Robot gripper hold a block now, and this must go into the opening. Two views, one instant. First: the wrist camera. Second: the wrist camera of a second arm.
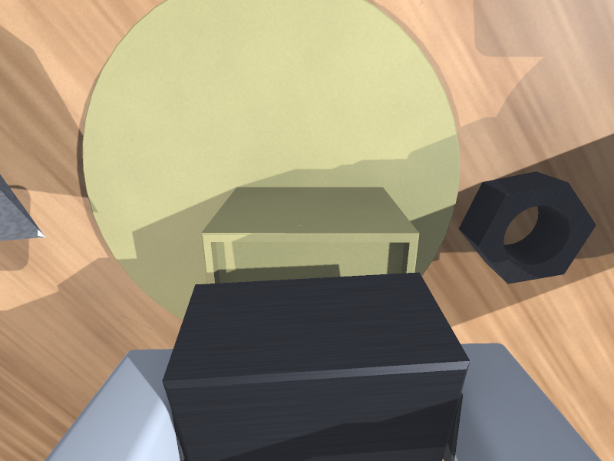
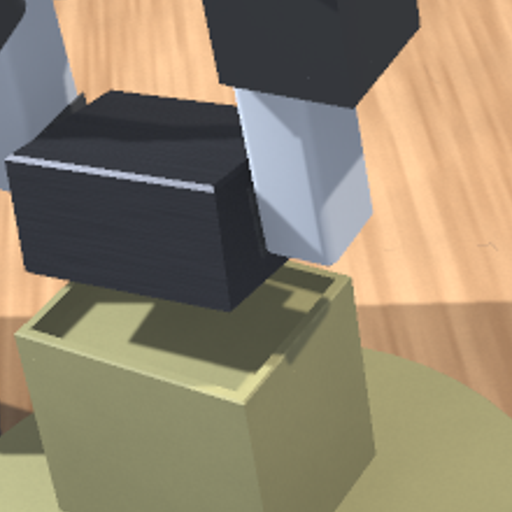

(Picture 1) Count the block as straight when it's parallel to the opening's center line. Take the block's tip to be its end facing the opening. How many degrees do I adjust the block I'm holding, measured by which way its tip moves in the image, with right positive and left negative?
3.8°
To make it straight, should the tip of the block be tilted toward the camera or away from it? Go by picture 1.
The tip should be tilted 8.1° away from the camera.
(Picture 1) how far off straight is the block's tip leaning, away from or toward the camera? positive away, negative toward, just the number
-8.1°
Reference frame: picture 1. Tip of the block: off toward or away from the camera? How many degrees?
Toward, 8.1°
